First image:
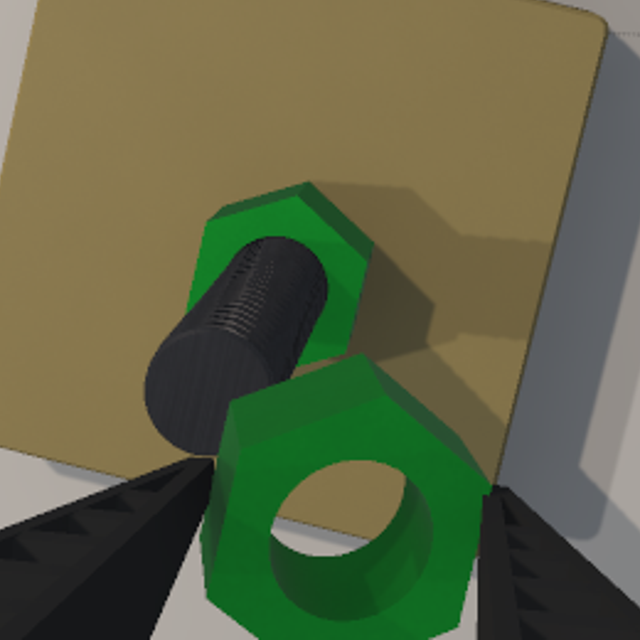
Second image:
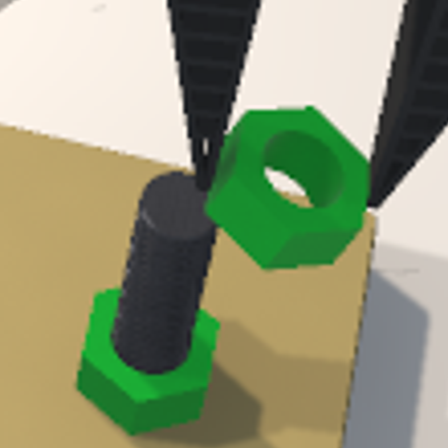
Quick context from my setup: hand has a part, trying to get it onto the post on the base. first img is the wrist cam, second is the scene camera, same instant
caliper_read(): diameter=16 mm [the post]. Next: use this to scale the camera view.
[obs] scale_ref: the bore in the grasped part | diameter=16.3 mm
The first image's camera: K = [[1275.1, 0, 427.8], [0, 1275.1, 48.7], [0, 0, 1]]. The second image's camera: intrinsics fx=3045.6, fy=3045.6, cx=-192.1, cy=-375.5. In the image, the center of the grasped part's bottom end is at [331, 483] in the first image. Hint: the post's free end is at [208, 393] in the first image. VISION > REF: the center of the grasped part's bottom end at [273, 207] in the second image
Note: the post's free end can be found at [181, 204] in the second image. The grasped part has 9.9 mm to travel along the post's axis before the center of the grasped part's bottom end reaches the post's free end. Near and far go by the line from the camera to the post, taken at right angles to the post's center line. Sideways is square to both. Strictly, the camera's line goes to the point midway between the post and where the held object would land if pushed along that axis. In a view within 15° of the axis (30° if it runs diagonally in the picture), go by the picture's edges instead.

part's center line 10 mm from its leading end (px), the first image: [346, 524]
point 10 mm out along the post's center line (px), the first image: [188, 425]
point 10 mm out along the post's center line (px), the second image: [187, 174]
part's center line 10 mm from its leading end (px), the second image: [295, 179]
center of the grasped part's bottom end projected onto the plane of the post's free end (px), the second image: [265, 236]
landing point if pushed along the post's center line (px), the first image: [341, 449]

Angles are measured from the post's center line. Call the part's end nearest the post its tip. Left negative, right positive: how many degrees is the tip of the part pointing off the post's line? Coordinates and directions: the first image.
-14.4°

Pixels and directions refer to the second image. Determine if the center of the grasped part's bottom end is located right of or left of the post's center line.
right

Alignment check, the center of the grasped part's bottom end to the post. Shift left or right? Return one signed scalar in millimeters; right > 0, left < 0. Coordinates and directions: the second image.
-16.7
